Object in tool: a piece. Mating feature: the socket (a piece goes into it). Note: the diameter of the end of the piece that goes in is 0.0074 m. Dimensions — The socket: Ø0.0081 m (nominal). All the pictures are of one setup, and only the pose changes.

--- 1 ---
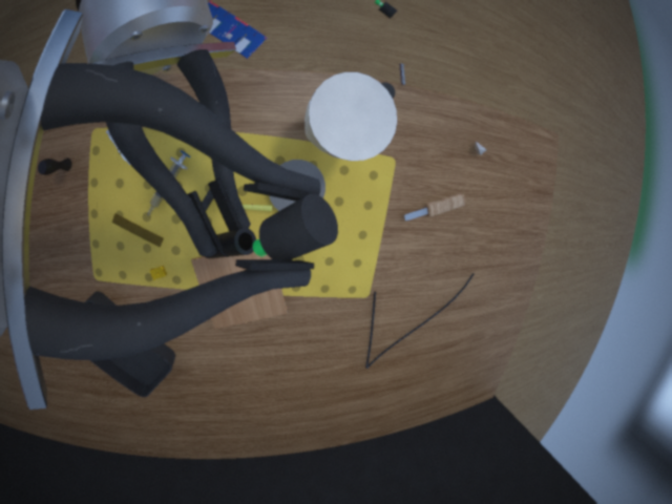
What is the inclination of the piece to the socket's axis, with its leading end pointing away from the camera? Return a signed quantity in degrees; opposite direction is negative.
-3
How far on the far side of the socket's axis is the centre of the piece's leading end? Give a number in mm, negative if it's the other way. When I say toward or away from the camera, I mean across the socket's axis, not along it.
-0.6
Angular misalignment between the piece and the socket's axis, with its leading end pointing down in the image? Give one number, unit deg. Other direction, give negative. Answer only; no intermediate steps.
12
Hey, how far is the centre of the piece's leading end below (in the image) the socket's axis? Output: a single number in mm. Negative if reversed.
3.9
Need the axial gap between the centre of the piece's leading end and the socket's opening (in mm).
10.1

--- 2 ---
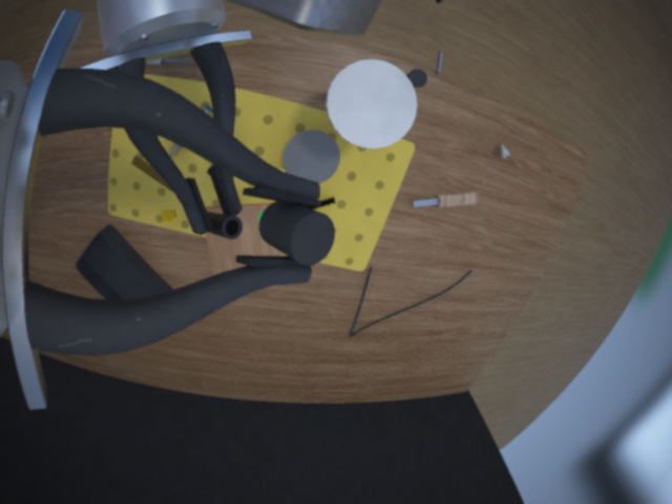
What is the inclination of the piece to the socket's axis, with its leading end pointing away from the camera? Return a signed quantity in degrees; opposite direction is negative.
5
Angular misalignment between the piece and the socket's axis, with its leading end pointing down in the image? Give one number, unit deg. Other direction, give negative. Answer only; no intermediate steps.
-8
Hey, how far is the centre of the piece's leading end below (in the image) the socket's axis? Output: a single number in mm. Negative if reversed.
-7.9
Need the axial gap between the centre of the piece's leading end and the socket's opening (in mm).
28.7

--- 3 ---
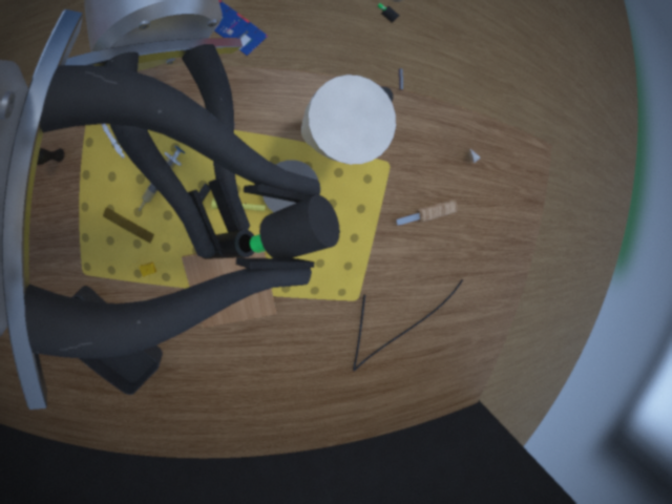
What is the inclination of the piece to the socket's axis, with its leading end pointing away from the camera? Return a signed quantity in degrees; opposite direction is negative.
-5
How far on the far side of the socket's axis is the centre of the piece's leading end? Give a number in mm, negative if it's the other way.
-1.2
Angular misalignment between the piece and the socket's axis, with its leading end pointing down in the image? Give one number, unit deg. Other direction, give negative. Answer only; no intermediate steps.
10
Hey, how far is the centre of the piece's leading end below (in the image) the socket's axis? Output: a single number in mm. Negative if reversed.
0.9
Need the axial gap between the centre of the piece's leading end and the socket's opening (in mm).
8.6

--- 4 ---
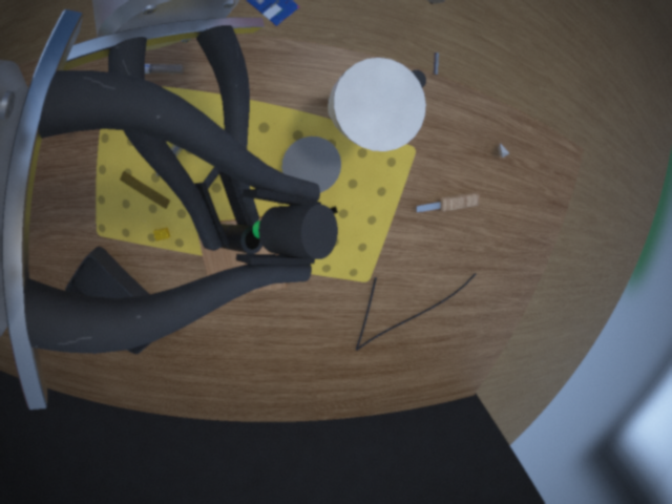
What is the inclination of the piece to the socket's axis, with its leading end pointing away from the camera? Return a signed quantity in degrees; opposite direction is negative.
0
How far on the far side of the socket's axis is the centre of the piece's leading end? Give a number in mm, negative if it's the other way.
0.8
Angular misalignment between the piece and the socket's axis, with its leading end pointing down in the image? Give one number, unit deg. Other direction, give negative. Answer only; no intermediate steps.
1
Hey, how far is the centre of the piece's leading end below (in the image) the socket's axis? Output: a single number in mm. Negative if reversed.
-4.8
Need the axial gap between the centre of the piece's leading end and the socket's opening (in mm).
2.8

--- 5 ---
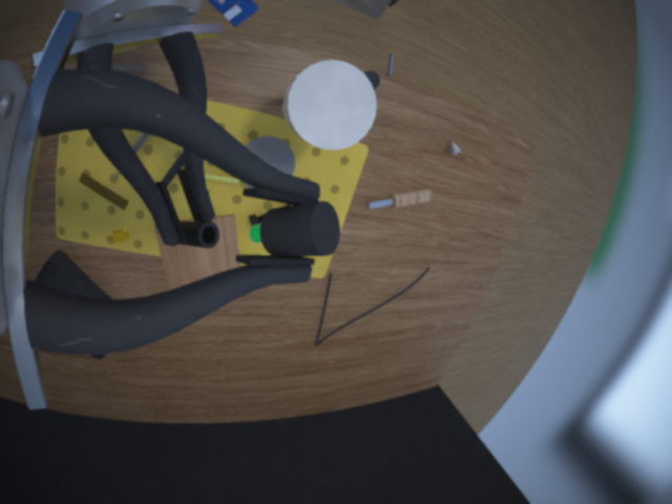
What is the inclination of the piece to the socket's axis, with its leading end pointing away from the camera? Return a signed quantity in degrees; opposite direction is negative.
0
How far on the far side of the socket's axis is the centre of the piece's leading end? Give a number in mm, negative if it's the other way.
6.2
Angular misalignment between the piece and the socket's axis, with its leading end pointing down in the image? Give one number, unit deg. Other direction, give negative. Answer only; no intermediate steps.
6
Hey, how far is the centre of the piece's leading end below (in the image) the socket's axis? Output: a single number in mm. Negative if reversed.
-2.0
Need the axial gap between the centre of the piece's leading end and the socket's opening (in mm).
24.6

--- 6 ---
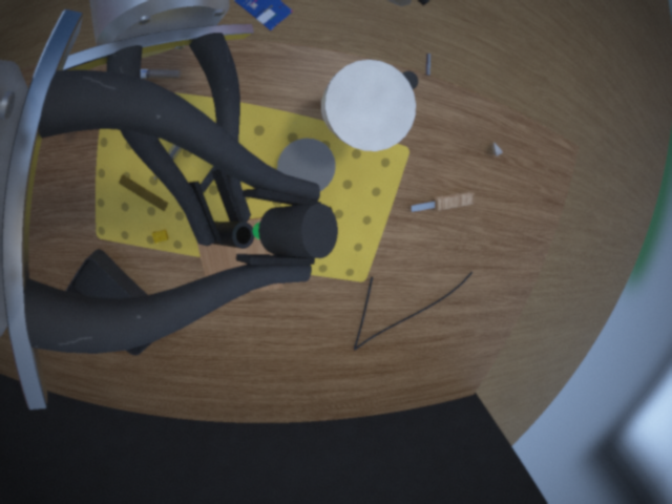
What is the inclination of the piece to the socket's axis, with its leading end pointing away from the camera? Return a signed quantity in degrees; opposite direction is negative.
0
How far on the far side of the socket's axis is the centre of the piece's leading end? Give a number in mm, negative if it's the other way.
0.5
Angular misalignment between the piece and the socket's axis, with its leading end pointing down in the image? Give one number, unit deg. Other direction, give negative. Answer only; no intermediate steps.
2
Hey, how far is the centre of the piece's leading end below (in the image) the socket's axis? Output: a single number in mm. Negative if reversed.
-2.5
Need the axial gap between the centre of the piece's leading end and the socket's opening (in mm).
11.0
